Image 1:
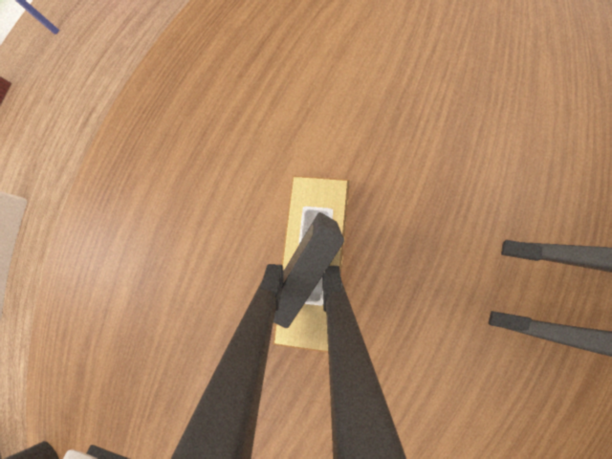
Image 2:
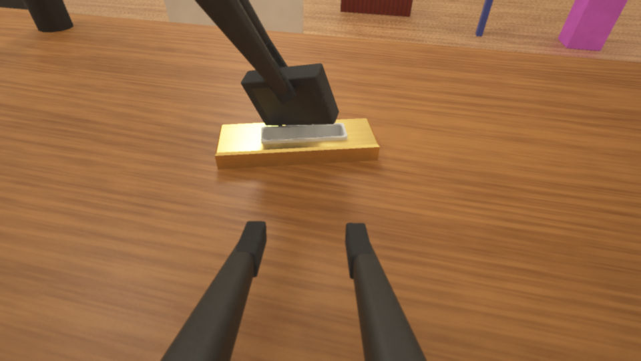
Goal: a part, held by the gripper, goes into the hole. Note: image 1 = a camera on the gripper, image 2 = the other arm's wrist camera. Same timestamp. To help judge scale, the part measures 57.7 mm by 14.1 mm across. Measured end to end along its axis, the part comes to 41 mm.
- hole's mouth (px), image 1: (312,255)
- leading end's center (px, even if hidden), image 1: (305,256)
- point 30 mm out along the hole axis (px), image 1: (306,252)
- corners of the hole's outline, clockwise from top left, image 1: (305,209), (329,211), (320,302), (295,299)
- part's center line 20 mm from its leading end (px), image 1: (304,267)
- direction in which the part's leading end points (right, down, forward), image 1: [0.00, -0.22, 0.98]
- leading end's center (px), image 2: (301,118)
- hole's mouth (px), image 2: (303,131)
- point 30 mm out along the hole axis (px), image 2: (303,94)
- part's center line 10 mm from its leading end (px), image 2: (296,108)
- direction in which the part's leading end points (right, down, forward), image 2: [0.31, 0.60, 0.74]
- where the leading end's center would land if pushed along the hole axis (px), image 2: (301,128)
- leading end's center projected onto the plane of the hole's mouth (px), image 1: (306,257)
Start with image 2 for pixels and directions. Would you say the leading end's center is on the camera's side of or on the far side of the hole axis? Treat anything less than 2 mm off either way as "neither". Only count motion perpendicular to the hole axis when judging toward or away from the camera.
far side
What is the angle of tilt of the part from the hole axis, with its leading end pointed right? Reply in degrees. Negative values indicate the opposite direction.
19
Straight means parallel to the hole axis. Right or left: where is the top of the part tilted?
left
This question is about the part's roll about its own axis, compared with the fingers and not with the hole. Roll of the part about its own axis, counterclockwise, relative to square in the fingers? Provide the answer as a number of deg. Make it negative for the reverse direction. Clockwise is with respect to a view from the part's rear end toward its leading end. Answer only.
-29
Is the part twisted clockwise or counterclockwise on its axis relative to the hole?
clockwise
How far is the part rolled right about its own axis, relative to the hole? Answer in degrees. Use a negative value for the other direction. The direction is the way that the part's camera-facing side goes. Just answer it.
-25
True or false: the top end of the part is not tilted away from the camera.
True
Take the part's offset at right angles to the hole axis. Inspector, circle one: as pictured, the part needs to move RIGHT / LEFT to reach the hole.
Right
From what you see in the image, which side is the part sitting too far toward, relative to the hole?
The left
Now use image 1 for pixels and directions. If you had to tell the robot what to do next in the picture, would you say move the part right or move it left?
I'd say move it right.
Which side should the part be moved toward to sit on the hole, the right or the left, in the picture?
right
